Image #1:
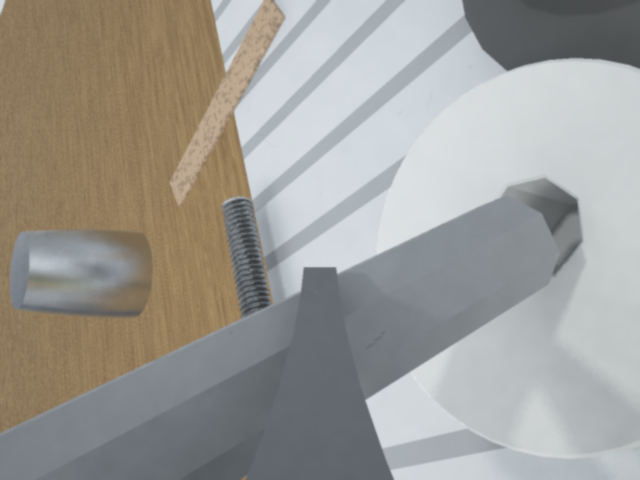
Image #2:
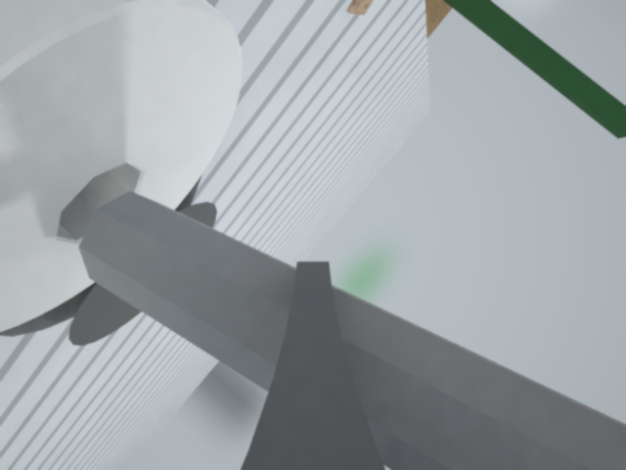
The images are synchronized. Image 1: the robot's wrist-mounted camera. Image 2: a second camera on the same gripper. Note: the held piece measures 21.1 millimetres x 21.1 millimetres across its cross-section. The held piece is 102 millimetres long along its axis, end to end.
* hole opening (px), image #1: (529, 228)
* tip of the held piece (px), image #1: (512, 243)
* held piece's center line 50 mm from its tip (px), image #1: (331, 342)
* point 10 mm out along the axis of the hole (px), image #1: (508, 223)
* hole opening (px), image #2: (102, 204)
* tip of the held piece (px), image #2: (124, 238)
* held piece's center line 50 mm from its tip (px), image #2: (301, 335)
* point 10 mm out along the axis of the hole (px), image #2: (132, 231)
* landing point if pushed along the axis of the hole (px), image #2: (88, 205)
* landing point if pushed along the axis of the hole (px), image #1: (537, 247)
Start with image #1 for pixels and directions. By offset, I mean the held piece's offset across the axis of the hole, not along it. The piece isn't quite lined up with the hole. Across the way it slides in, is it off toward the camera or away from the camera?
toward
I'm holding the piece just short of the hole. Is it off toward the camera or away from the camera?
It's off toward the camera.
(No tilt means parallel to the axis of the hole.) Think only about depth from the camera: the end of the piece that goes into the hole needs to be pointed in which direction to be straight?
Away from the camera
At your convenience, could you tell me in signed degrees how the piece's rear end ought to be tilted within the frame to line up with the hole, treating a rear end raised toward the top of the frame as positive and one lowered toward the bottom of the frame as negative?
+27°
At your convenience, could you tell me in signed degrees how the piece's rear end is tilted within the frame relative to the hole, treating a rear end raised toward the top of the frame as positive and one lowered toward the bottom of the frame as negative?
-27°
